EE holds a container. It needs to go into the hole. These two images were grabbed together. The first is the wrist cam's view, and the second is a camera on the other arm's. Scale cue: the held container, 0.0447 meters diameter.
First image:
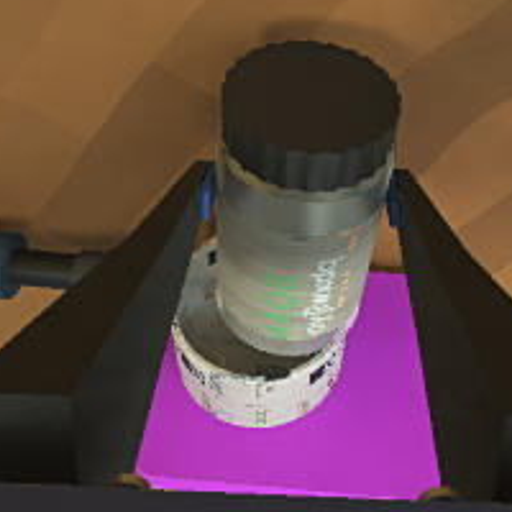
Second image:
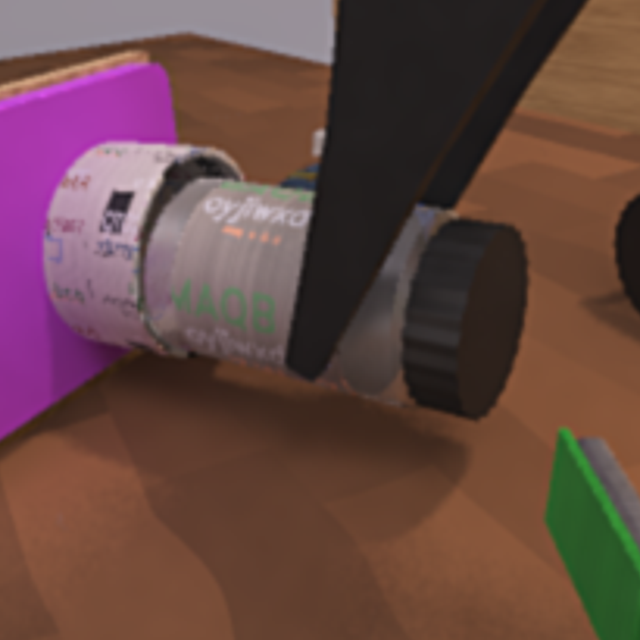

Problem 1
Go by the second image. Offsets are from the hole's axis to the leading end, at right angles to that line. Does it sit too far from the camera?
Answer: No.
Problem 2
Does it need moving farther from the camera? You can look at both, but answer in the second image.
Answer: Yes.
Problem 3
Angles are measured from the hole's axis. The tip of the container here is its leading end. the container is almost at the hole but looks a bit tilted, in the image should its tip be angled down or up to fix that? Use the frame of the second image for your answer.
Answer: its tip should be angled down.
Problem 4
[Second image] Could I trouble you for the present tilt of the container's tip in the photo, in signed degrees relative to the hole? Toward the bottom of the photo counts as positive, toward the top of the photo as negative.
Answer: -3°
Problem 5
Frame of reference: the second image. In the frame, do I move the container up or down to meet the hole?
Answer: up
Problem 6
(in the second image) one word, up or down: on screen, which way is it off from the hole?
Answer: down
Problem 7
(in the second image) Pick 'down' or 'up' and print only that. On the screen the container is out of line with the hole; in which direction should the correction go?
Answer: up
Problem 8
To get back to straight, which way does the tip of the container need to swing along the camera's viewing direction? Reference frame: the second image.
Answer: Toward the camera
